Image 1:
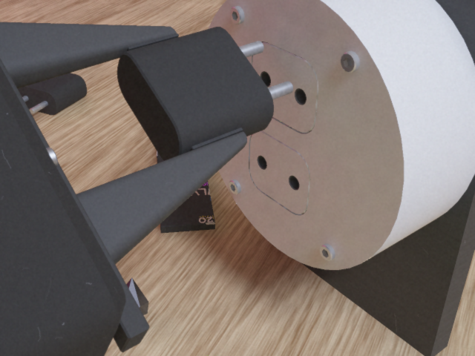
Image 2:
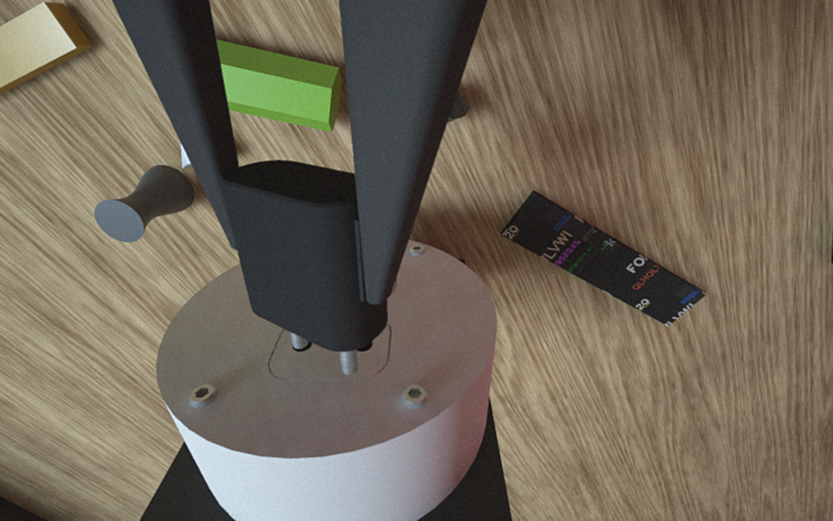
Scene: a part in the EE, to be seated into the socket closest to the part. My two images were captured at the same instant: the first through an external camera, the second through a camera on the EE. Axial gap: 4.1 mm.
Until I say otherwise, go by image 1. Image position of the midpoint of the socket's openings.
(282, 87)
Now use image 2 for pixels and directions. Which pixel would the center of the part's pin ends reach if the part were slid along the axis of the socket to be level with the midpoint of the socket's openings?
(326, 367)
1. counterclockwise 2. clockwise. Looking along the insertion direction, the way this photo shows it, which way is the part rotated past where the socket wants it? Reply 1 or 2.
2
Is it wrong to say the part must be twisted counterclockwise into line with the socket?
No
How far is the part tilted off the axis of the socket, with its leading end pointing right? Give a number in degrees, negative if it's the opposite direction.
-2.0
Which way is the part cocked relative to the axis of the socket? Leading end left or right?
Left
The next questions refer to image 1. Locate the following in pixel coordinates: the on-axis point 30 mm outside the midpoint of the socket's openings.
(216, 109)
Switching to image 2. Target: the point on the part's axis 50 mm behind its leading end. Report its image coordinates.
(300, 188)
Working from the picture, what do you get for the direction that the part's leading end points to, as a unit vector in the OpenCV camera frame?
[0.00, 0.87, 0.49]
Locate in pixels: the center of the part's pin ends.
(324, 357)
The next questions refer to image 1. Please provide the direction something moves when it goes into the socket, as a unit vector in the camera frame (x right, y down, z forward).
[0.78, -0.33, 0.53]
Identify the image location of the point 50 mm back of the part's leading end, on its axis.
(152, 107)
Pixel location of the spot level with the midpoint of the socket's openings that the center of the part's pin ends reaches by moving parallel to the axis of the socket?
(283, 63)
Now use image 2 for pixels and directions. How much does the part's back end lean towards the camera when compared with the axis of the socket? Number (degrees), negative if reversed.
-1.4
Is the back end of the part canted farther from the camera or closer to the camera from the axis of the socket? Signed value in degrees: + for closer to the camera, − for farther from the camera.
-1.4
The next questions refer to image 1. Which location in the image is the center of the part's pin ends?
(275, 66)
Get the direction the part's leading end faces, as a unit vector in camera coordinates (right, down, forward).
[0.80, -0.35, 0.49]
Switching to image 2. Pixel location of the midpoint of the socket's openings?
(332, 344)
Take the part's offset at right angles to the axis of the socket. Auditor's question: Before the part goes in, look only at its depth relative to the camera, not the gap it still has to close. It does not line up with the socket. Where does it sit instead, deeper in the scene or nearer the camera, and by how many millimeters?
Nearer the camera, 9 mm
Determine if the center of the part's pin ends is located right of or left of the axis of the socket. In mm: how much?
Left, 3 mm
